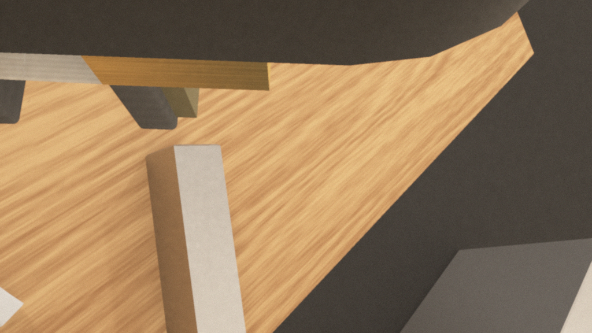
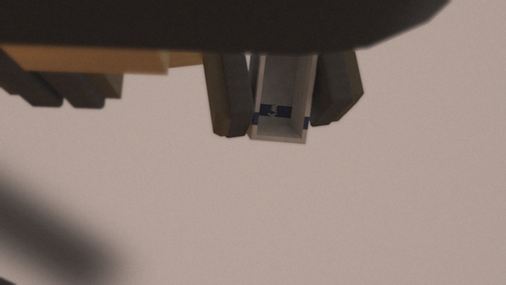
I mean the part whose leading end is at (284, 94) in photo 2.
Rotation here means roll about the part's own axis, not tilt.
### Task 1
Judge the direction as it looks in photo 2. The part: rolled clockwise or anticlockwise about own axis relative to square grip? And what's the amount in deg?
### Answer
Clockwise, 12°

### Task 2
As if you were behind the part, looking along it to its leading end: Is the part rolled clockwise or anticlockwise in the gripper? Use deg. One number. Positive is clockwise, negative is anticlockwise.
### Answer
-12

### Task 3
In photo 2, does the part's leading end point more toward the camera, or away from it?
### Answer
Toward
